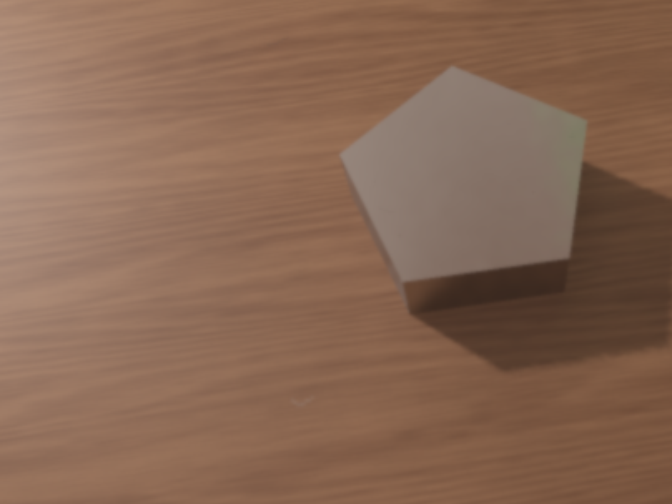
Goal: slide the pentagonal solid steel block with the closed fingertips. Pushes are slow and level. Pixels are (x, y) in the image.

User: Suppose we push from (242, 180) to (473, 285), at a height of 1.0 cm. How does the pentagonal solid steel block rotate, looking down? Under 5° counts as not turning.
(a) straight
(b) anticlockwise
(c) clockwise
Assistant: b
